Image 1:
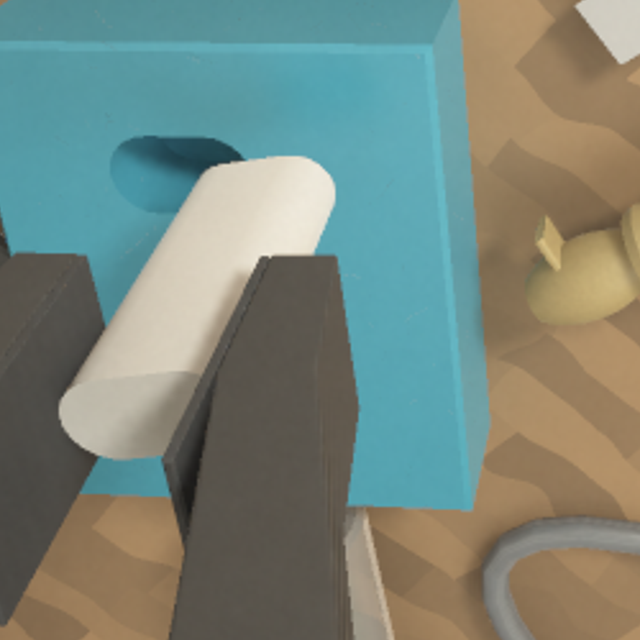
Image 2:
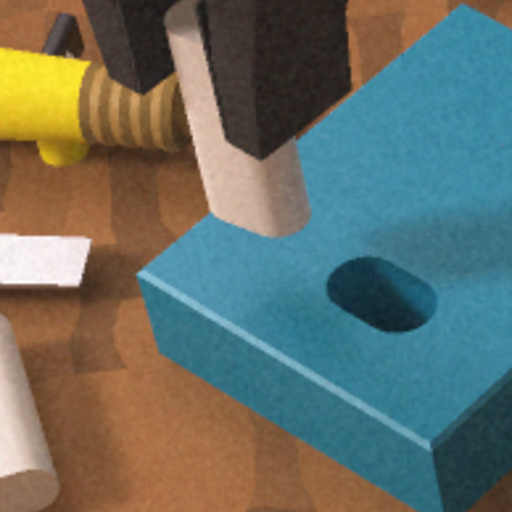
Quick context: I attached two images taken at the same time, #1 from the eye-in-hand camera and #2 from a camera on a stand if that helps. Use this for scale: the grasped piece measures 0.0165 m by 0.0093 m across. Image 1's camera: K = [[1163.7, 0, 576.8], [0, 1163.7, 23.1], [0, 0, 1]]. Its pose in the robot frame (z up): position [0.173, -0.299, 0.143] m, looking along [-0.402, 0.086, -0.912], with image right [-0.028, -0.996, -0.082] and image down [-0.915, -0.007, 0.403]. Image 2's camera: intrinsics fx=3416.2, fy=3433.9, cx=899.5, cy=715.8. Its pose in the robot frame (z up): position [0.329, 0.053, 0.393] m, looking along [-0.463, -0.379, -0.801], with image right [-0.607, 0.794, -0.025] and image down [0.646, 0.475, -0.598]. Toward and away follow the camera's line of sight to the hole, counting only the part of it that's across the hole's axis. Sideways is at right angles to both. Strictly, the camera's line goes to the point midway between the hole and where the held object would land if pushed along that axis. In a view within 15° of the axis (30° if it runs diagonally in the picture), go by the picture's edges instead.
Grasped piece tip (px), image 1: (265, 193)
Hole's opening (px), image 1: (181, 176)
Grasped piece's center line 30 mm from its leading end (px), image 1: (169, 378)
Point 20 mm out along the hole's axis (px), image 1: (111, 268)
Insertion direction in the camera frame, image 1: [0.08, -0.40, 0.91]
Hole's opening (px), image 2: (381, 294)
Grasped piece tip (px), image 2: (260, 208)
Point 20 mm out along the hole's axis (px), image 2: (361, 199)
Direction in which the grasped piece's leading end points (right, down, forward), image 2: [0.03, 0.63, 0.78]
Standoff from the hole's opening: 13.4 mm
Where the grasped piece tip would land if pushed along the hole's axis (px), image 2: (275, 271)
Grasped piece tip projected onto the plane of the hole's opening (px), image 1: (300, 136)
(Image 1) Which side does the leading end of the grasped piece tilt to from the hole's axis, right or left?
Left
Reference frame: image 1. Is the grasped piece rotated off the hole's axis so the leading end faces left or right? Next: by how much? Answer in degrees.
Left, 2°
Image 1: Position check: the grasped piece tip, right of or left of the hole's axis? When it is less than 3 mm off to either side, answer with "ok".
Right
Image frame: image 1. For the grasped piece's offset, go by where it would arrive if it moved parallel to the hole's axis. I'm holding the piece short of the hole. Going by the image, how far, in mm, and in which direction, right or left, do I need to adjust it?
9.5 mm, left
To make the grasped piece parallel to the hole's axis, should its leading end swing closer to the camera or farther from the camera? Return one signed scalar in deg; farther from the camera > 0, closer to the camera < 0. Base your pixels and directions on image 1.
1
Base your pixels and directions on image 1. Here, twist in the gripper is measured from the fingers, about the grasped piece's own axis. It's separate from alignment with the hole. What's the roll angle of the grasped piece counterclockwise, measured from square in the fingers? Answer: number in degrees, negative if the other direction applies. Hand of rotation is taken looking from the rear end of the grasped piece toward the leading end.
9
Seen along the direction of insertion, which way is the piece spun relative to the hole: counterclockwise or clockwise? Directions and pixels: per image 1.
It's spun counterclockwise.
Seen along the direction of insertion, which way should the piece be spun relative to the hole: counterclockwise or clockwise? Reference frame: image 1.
It should be spun clockwise.
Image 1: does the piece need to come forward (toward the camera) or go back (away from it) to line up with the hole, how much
back, 14.7 mm
